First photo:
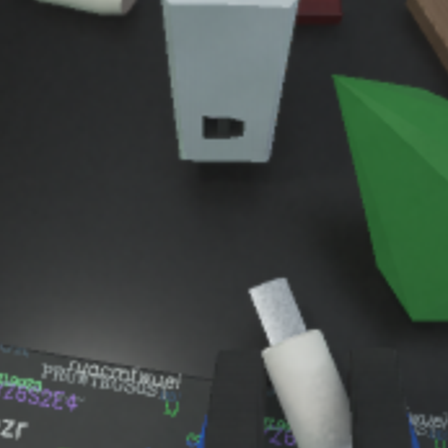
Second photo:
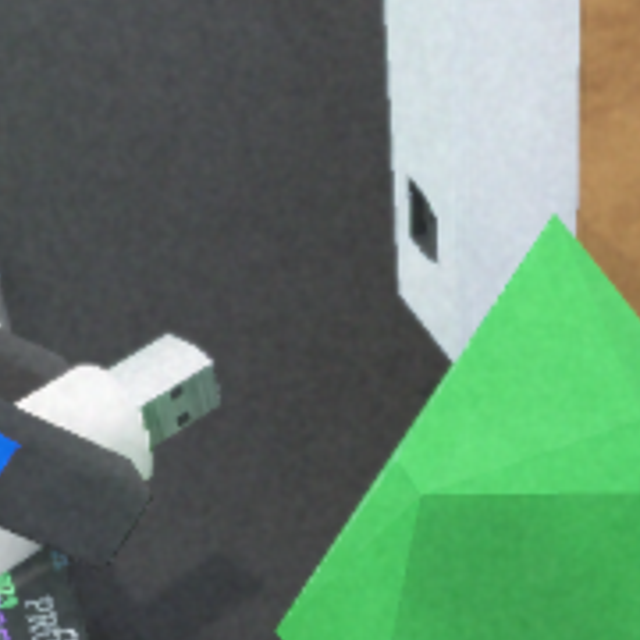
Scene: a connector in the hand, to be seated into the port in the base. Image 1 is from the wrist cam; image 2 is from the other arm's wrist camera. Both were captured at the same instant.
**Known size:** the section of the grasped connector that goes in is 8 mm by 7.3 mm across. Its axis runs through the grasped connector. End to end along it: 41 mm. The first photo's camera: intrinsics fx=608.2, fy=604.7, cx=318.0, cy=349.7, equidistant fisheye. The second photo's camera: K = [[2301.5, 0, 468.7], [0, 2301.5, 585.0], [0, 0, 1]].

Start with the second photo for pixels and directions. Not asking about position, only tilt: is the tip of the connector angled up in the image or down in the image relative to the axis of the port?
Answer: up
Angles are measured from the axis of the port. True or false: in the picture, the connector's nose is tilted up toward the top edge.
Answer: True
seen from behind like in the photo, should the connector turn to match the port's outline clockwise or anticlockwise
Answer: clockwise
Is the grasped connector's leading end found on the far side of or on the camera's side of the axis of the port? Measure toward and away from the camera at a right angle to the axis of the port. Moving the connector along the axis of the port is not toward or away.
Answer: camera's side
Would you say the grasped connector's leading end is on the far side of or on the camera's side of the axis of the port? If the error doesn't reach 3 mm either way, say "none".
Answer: camera's side
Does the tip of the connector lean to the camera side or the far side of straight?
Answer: It leans to the far side, by 17°.
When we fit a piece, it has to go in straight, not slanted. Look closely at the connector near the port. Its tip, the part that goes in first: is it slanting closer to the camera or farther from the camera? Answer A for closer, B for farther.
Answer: B
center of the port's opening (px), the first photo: (223,128)
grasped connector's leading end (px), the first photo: (267,285)
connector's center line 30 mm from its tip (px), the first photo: (324,427)
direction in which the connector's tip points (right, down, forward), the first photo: [-0.38, -0.92, 0.07]
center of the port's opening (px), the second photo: (423,223)
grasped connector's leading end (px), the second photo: (197,372)
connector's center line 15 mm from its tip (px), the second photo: (95,435)
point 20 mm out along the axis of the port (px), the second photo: (266,265)
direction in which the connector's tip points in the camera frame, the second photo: [0.69, -0.51, 0.52]
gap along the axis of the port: 32.6 mm
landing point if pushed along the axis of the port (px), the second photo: (458,299)
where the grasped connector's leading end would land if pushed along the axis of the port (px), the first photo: (269,140)
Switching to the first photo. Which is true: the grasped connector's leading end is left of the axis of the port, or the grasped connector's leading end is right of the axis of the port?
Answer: right
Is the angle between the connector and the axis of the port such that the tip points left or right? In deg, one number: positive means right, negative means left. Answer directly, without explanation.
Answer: -22
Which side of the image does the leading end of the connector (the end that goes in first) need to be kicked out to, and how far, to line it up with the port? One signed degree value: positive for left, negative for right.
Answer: -22°
